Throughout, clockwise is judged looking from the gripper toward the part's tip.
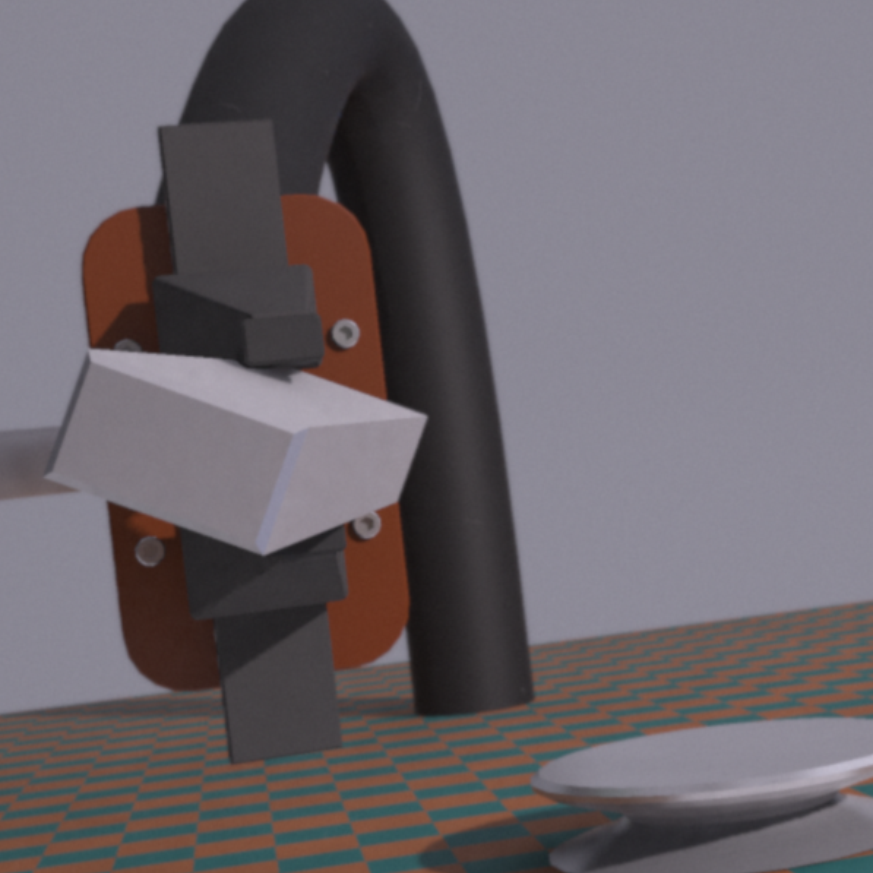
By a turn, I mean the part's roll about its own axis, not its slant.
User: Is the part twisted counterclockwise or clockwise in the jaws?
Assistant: Counterclockwise
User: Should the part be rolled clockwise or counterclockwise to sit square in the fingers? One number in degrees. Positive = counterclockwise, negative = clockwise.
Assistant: -26
